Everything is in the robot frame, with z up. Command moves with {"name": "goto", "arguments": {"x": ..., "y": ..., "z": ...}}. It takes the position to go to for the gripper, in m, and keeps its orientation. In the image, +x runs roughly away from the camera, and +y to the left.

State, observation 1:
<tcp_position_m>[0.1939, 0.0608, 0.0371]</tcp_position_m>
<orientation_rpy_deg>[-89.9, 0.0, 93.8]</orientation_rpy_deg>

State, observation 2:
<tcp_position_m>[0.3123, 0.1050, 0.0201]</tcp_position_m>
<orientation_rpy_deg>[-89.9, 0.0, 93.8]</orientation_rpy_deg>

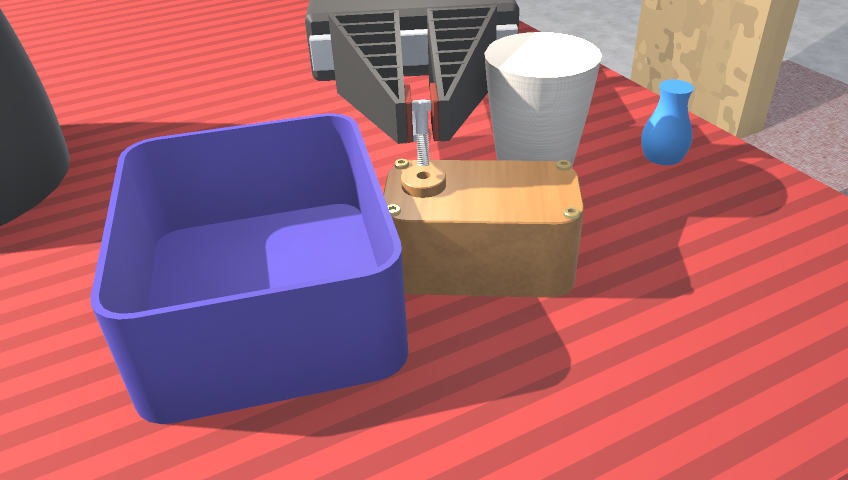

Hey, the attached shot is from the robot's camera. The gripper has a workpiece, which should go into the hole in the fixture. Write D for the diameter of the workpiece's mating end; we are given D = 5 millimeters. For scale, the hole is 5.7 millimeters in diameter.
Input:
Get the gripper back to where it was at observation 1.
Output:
{"name": "goto", "arguments": {"x": 0.1939, "y": 0.0608, "z": 0.0371}}
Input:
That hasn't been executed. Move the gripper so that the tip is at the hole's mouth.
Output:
{"name": "goto", "arguments": {"x": 0.3142, "y": 0.1052, "z": 0.0141}}
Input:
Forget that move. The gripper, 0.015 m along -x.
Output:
{"name": "goto", "arguments": {"x": 0.2973, "y": 0.1050, "z": 0.0201}}
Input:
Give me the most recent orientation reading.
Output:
[-89.9, 0.0, 93.8]
